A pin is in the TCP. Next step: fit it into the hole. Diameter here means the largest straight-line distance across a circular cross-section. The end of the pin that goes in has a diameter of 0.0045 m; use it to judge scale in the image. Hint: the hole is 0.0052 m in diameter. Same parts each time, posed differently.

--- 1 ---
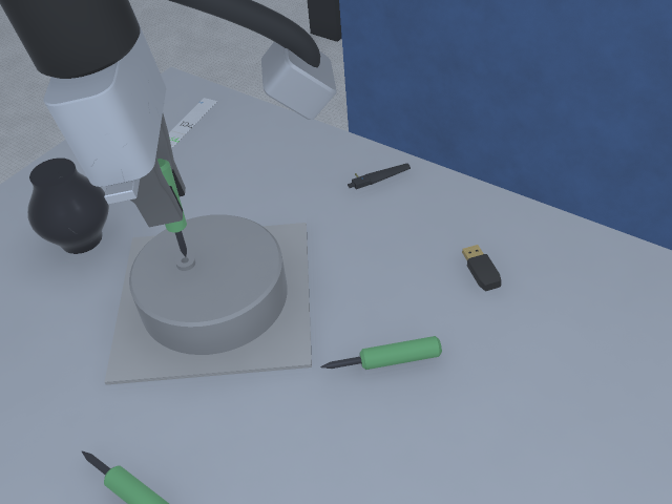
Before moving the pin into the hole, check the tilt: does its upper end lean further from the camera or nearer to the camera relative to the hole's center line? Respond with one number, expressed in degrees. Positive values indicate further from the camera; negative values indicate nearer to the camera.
+2.8

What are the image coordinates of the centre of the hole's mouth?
(184,260)

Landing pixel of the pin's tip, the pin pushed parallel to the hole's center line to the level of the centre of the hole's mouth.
(186,260)

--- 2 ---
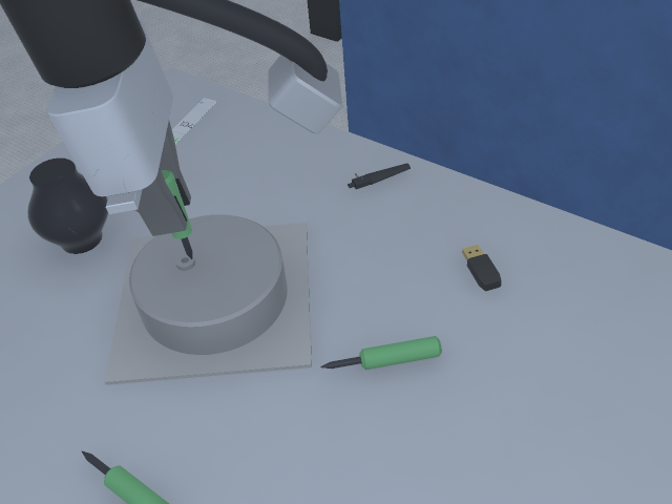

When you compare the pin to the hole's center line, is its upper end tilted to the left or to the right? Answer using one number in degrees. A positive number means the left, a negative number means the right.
+2.3

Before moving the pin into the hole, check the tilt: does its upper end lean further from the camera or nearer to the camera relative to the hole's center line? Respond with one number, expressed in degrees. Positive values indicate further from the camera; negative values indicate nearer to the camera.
-3.0

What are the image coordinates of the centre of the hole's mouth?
(184,260)

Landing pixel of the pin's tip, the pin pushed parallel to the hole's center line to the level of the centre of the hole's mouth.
(191,259)

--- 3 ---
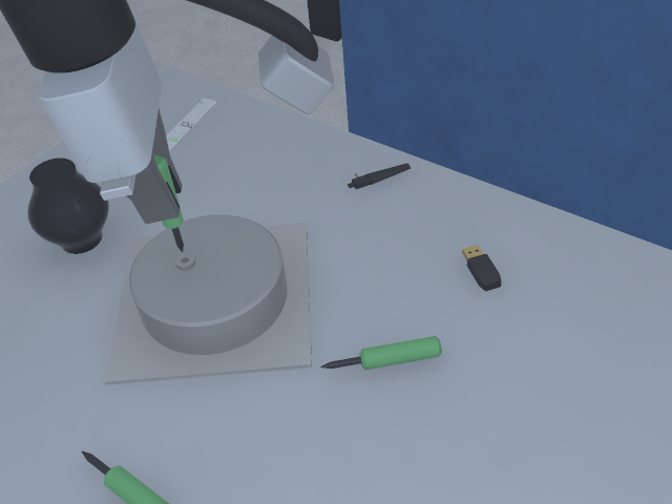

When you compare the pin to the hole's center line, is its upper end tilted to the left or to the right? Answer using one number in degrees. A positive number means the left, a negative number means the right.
0.0

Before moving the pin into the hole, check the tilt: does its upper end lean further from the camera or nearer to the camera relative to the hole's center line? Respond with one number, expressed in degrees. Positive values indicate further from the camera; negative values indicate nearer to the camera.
0.0

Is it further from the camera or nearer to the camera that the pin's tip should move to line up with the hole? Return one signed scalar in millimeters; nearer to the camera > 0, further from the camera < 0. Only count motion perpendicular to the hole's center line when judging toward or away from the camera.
0.0

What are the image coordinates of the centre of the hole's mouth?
(184,260)

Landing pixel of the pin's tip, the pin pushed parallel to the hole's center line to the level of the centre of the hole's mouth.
(184,260)
